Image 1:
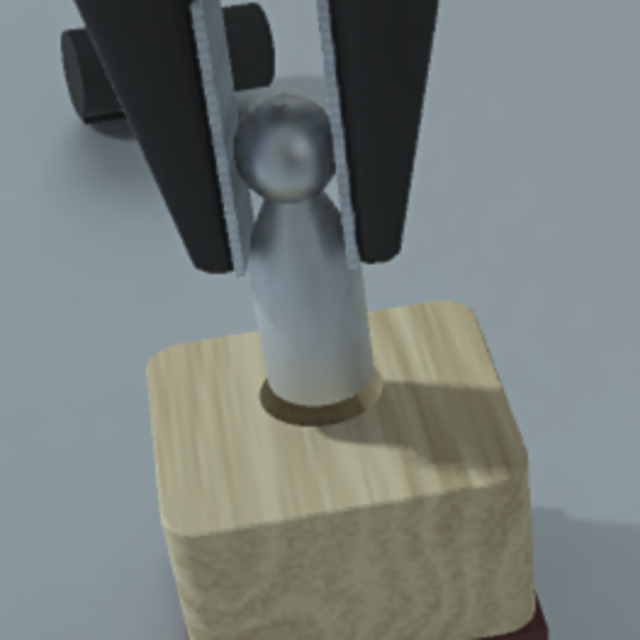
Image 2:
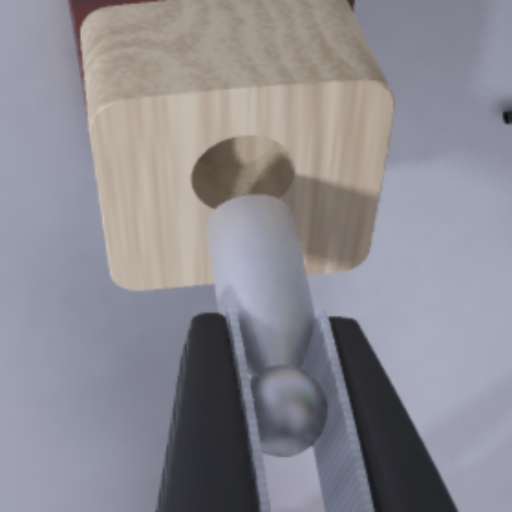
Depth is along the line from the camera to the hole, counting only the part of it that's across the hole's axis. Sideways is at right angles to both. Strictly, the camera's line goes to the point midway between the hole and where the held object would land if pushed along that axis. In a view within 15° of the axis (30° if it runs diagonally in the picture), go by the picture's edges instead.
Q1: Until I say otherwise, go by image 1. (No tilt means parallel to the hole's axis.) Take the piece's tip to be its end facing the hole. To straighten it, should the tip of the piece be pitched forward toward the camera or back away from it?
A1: The tip should be pitched forward toward the camera.
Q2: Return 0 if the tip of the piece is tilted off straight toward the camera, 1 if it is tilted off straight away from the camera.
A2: 1
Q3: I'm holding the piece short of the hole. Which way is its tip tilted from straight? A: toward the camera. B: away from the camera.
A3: B
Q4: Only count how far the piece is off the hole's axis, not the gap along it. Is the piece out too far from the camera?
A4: No
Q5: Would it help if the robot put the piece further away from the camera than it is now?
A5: Yes
